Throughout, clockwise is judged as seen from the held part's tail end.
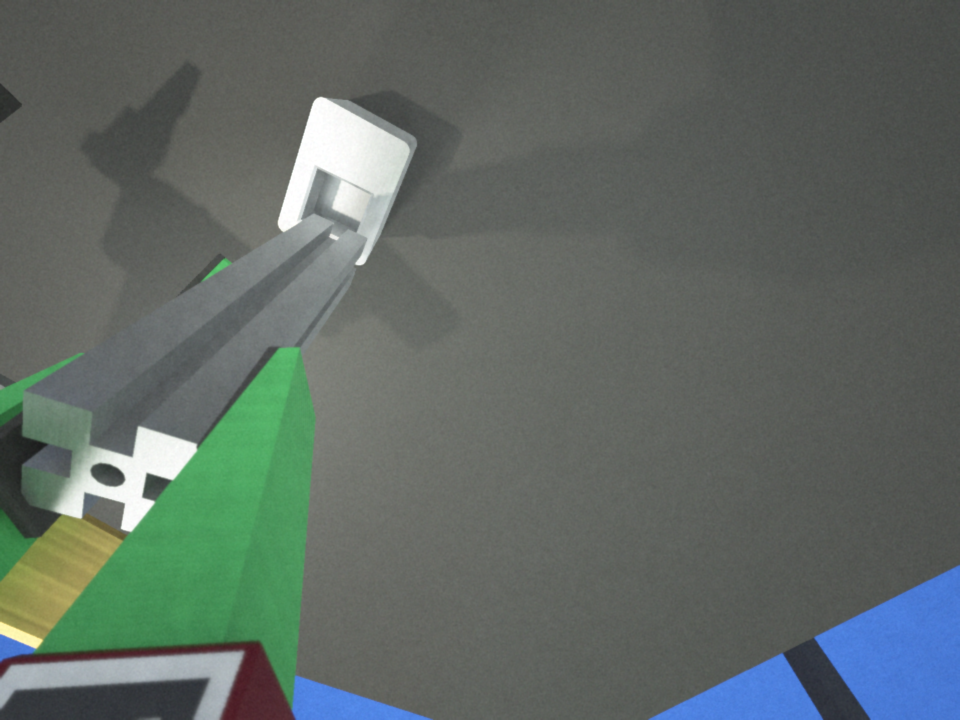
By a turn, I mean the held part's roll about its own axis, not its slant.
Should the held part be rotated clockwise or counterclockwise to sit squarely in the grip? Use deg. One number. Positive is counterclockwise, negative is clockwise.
26
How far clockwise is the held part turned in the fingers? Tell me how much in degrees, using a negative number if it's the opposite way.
26
